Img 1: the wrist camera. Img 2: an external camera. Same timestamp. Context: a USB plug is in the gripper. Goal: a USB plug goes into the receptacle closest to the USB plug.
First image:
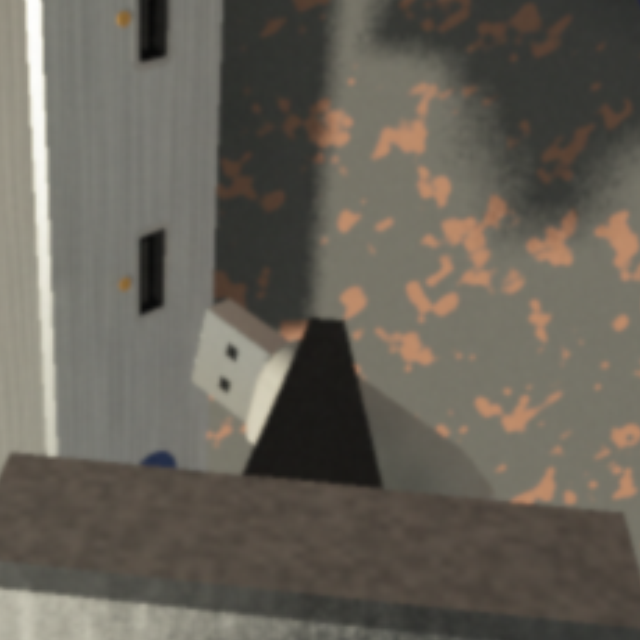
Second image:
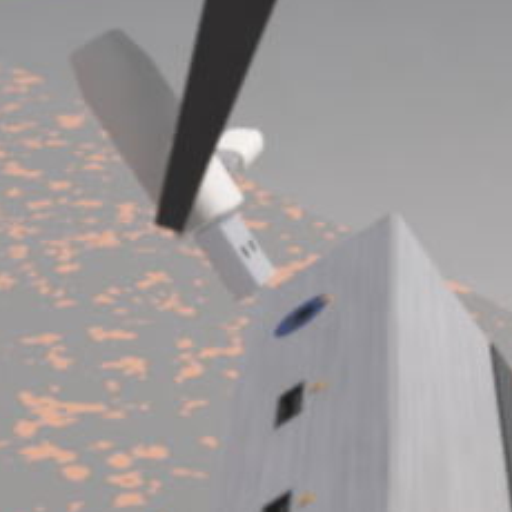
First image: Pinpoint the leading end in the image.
(209,339)

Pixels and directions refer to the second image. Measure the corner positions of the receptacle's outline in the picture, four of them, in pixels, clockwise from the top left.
(278,396), (304,379), (301,413), (273,430)

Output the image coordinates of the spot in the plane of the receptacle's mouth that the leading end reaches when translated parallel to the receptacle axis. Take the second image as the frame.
(326,379)

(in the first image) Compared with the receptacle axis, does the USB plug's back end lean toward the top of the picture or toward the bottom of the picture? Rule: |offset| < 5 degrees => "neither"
down

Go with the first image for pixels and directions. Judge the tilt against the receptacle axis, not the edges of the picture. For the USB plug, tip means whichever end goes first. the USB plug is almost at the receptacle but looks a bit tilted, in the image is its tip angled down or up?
its tip is angled up.

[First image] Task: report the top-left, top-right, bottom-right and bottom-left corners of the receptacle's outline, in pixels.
(139,237), (165,227), (164,305), (138,316)

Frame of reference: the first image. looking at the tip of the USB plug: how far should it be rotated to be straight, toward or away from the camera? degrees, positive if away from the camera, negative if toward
+6°

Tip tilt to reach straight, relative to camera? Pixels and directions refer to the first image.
6° away from the camera.

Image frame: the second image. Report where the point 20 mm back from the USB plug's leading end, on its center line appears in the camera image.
(182,175)

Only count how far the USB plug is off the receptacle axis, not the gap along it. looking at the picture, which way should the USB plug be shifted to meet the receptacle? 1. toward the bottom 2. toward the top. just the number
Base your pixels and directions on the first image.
2

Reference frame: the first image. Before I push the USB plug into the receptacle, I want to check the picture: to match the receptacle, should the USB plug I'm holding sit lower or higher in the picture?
higher

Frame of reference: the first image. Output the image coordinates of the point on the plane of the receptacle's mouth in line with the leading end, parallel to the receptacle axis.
(116,293)

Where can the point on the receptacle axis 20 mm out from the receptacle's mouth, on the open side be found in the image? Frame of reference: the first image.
(256,321)

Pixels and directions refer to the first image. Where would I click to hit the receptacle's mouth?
(151,272)

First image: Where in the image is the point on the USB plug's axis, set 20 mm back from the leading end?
(322,423)

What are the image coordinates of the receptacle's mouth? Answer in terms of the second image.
(289,404)

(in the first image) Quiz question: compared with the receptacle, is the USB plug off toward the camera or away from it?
Toward it

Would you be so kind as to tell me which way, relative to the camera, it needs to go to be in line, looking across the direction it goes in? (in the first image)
Away from the camera

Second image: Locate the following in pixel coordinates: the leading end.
(257,288)
